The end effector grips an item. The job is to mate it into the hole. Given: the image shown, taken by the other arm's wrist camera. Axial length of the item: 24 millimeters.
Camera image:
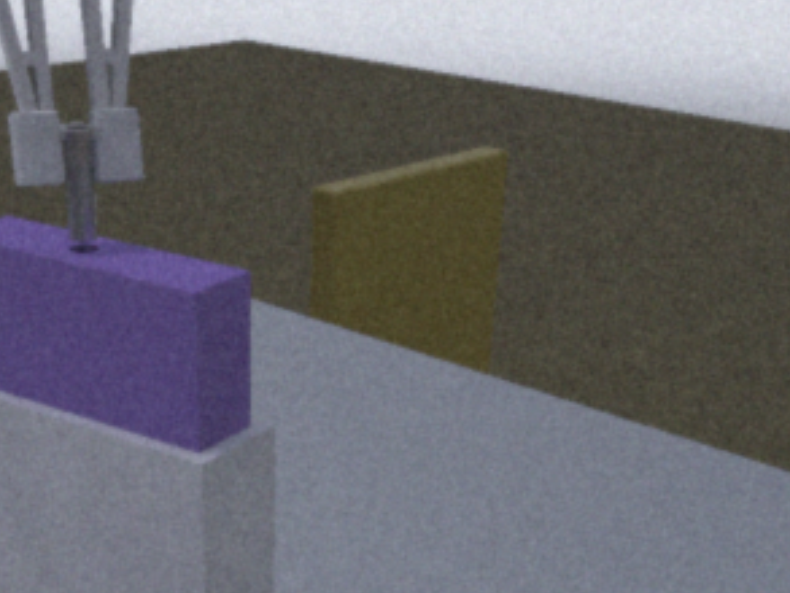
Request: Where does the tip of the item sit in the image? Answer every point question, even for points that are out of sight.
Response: (83, 238)
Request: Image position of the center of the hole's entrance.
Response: (83, 248)
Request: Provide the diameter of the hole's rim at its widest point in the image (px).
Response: 31
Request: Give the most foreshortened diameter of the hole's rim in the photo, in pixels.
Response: 9
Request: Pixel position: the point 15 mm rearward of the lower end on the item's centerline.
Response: (79, 169)
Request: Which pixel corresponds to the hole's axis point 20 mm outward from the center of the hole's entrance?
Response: (78, 157)
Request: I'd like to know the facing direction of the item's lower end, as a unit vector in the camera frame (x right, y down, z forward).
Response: [-0.03, 0.87, 0.48]
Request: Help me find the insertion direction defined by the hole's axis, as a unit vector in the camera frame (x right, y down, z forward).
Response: [-0.02, 0.87, 0.49]
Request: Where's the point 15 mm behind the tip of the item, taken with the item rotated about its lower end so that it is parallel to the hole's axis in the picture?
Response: (78, 169)
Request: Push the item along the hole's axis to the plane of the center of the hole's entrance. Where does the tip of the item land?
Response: (83, 248)
